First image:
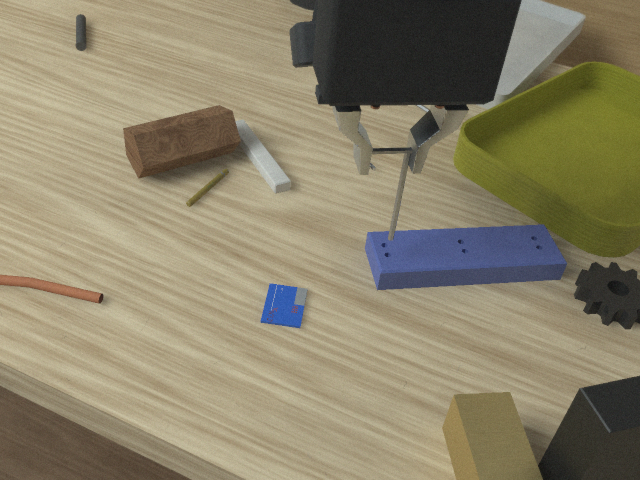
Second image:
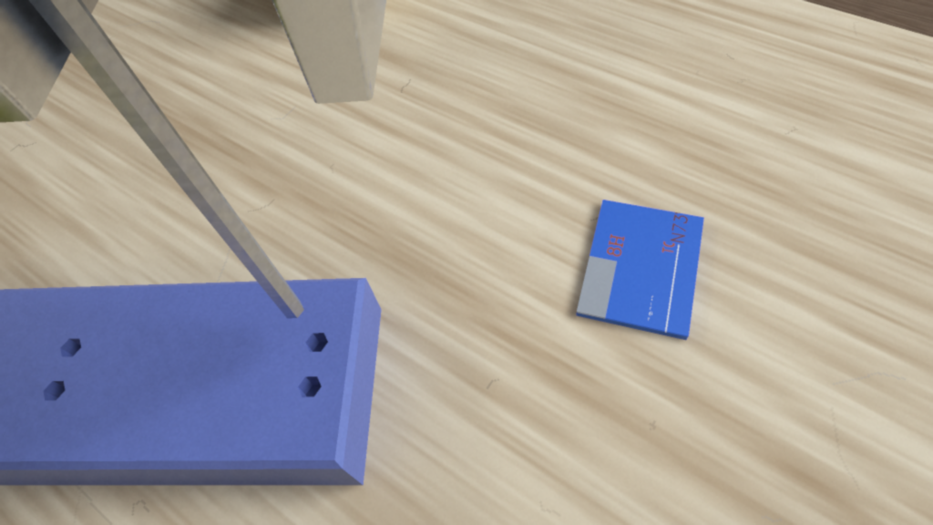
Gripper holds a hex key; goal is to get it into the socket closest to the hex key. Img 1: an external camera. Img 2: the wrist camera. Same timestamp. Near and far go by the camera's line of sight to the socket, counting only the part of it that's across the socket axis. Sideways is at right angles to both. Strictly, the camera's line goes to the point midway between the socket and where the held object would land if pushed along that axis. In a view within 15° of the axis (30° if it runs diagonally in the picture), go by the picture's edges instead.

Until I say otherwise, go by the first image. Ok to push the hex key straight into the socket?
Yes. It's lined up and straight, so push it straight in.
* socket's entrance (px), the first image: (387, 254)
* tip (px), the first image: (390, 239)
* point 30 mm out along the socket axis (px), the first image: (394, 219)
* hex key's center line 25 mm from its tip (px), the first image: (396, 208)
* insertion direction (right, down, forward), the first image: [-0.08, 0.74, 0.66]
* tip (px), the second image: (294, 310)
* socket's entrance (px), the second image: (316, 342)
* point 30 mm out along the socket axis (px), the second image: (256, 265)
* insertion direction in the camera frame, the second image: [0.09, 0.51, 0.86]
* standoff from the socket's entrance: 13.7 mm
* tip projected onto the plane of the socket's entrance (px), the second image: (318, 341)
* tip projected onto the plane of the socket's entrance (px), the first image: (387, 255)
